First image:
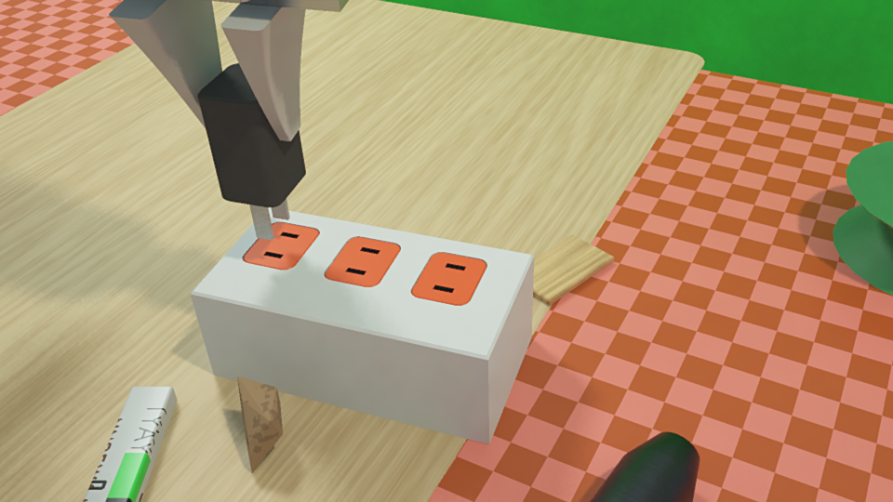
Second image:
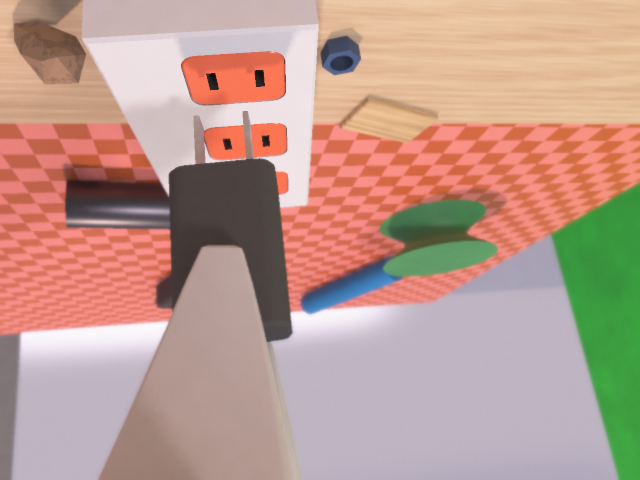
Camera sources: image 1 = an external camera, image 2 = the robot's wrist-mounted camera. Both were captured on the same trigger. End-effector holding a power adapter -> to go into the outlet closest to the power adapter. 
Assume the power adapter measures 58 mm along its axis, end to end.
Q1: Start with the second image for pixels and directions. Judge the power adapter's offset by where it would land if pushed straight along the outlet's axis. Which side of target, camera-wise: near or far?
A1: Far.
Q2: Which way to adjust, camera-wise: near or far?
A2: Near.
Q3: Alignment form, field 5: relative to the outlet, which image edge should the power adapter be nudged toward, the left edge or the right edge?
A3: Right edge
